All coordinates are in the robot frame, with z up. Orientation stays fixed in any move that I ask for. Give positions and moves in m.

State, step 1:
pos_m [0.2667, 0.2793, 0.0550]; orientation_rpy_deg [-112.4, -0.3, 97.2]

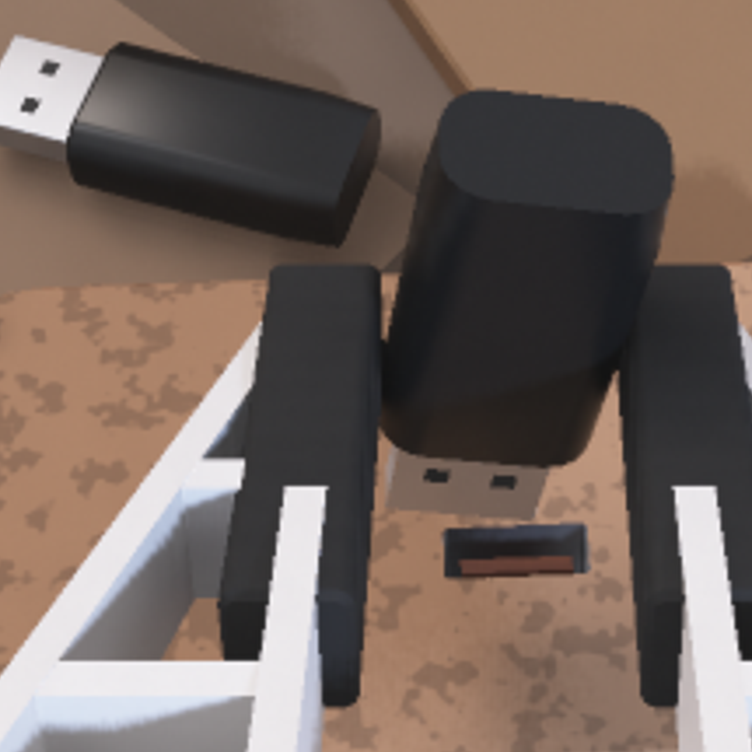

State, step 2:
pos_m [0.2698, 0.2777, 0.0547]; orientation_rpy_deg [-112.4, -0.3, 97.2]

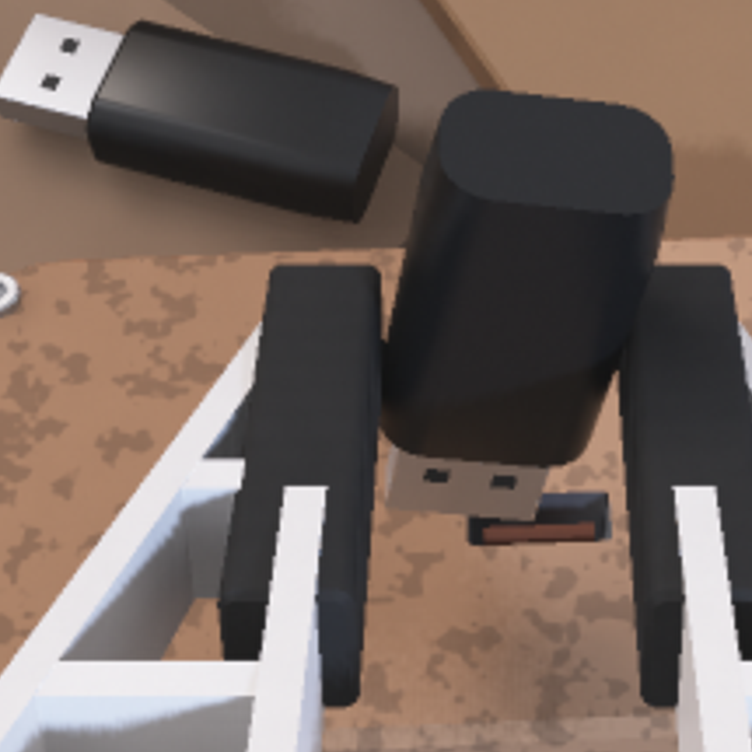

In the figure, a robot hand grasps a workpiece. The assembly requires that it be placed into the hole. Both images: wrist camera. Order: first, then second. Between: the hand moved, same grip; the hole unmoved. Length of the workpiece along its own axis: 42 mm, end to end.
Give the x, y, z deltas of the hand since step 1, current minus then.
[0.0031, -0.0016, -0.0003]
